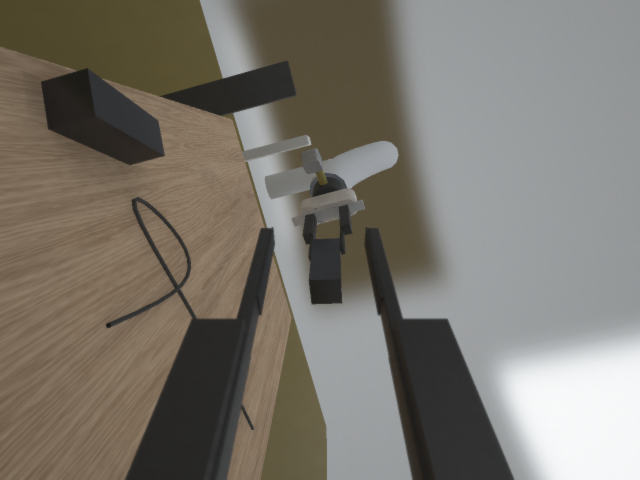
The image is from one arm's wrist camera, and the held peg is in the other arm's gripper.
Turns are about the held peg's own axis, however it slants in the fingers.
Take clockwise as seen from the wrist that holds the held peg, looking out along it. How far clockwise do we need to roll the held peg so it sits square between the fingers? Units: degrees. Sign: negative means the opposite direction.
+13
